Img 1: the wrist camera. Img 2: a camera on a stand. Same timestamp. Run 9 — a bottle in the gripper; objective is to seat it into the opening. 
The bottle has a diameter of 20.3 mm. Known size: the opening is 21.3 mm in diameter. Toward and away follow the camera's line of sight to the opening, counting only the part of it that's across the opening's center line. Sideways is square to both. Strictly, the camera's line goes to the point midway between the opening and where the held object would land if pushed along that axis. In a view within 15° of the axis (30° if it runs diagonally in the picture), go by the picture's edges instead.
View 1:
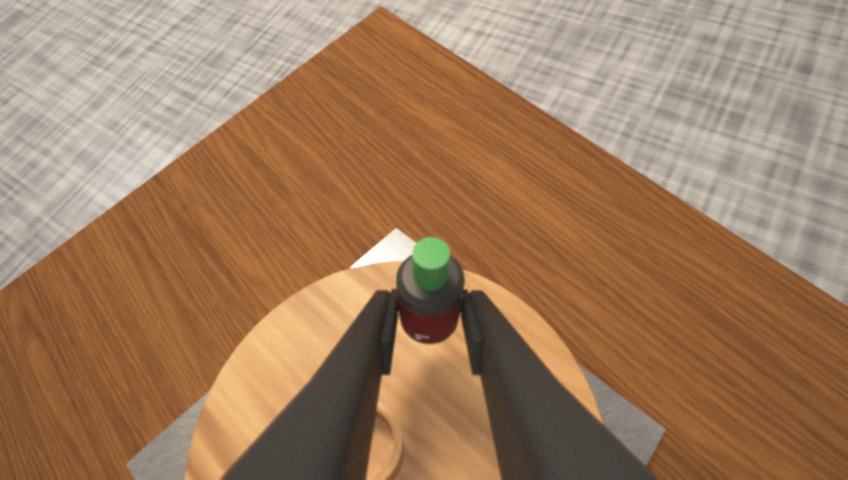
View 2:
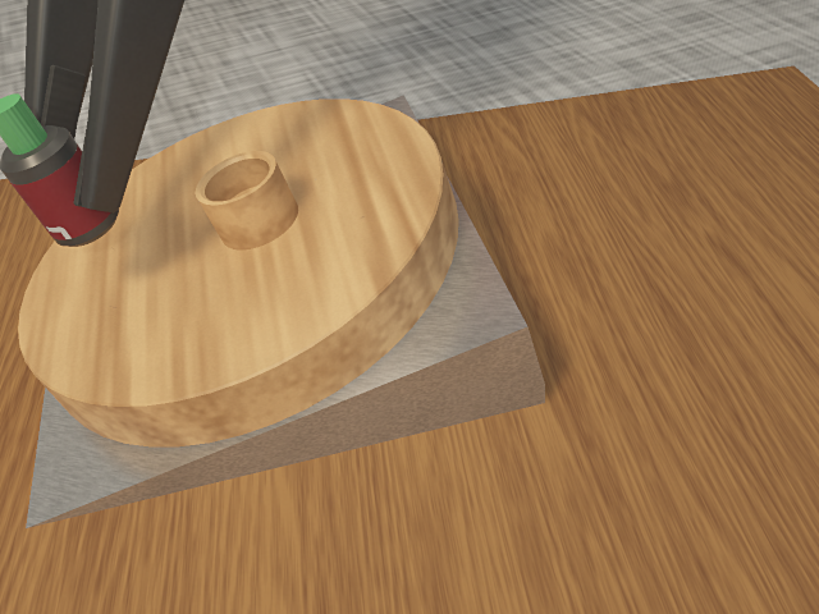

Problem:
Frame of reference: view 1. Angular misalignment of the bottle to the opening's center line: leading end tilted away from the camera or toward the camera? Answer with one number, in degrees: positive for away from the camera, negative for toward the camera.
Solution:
0

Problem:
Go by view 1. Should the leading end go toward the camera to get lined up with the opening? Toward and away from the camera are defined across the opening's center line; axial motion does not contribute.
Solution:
Yes

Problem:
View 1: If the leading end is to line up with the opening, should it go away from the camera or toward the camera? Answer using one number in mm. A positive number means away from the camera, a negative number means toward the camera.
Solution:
-33.0

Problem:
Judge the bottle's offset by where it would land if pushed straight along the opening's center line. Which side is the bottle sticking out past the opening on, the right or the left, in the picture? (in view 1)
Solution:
right

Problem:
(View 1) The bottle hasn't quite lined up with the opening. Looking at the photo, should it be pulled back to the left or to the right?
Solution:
It should be pulled back to the left.
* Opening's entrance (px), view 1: (359, 442)
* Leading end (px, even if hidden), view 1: (429, 318)
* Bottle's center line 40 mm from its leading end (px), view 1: (430, 256)
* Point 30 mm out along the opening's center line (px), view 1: (345, 419)
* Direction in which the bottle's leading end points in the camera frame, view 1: [-0.01, 0.57, 0.82]
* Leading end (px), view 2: (90, 228)
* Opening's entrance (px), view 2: (235, 177)
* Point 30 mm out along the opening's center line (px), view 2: (189, 91)
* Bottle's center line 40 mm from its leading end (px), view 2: (6, 111)
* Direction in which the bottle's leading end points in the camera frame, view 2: [0.30, 0.69, 0.66]
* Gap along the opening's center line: 7.4 mm
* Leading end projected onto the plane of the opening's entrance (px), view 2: (104, 246)
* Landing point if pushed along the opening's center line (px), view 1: (428, 327)

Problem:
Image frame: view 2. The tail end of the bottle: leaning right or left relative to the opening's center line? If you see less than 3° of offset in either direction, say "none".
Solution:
none
